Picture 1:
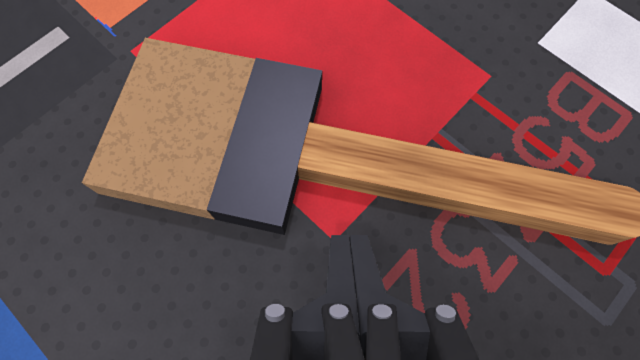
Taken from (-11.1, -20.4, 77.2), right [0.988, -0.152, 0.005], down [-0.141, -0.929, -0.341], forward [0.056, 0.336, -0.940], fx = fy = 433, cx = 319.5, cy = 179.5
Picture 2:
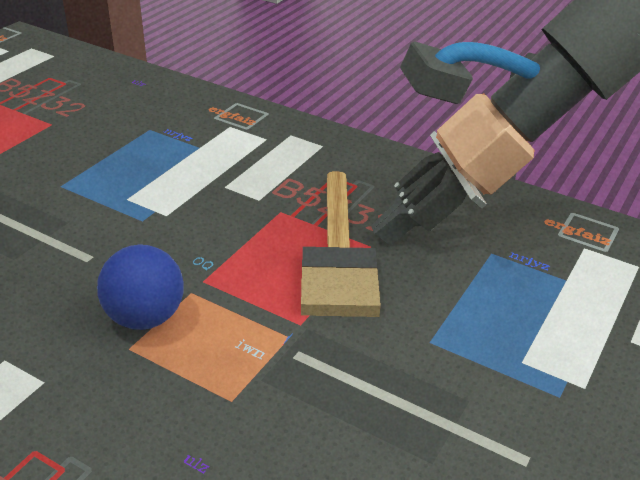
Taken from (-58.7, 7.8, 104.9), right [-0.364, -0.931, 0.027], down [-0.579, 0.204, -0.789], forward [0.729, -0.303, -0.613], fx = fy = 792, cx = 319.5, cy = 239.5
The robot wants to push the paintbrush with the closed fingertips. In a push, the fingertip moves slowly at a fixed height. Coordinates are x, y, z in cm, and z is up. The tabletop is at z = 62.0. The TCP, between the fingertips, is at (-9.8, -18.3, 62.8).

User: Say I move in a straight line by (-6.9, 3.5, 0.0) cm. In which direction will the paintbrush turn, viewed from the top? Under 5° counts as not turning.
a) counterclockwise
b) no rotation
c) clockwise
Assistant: b

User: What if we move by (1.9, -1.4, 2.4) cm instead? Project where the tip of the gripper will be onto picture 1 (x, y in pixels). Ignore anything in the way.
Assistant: (431, 291)

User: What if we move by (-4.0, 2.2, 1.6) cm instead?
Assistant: (212, 204)

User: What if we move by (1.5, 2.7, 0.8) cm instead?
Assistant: (379, 174)
